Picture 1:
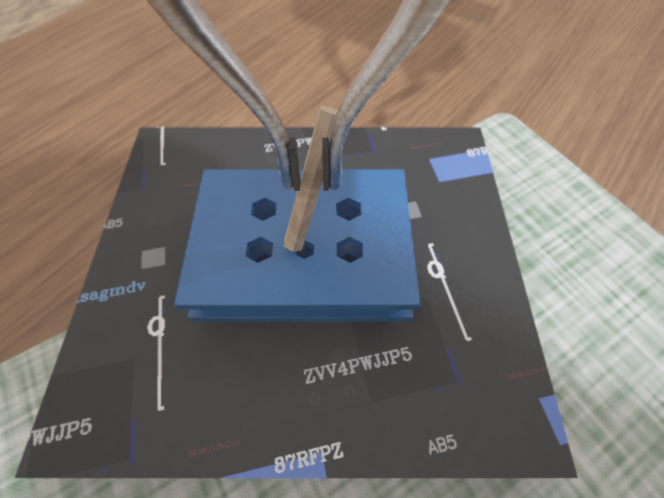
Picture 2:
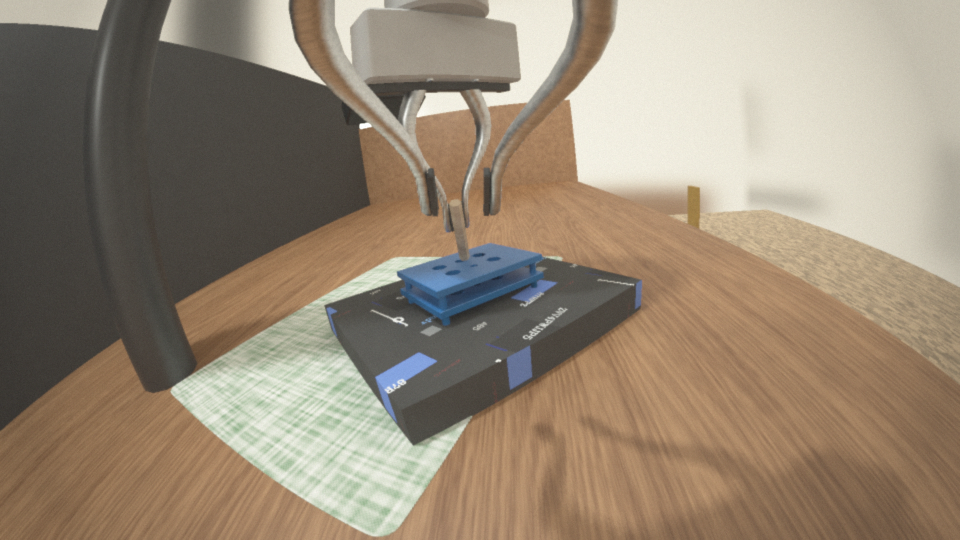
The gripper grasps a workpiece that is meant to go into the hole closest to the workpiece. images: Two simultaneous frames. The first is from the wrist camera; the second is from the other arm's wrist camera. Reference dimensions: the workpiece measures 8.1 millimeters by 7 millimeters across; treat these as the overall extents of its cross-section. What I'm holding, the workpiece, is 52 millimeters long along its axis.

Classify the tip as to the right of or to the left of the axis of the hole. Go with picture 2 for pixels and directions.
Right
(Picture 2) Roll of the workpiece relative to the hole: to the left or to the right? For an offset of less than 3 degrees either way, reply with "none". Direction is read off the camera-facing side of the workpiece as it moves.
none
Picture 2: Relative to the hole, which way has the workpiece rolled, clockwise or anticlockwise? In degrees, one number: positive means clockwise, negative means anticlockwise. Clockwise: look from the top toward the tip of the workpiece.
0
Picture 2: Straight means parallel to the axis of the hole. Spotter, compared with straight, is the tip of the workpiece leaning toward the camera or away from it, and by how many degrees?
Away from the camera, 31°
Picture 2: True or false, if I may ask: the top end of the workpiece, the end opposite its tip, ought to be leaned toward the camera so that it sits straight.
False
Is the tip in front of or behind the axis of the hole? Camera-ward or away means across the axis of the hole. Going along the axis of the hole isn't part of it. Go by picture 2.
Behind
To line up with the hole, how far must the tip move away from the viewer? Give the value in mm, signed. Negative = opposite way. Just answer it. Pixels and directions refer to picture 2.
-1.6
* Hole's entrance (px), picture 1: (304, 249)
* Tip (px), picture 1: (292, 245)
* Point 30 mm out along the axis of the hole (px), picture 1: (298, 204)
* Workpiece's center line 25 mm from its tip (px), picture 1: (309, 188)
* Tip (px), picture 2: (464, 257)
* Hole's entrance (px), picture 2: (459, 261)
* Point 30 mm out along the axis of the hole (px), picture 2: (453, 222)
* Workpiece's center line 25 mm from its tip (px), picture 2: (460, 233)
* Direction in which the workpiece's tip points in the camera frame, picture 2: [0.09, 0.65, 0.76]
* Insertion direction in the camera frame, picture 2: [0.12, 0.94, 0.31]
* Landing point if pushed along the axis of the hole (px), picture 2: (464, 259)
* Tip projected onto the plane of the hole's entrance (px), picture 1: (293, 247)
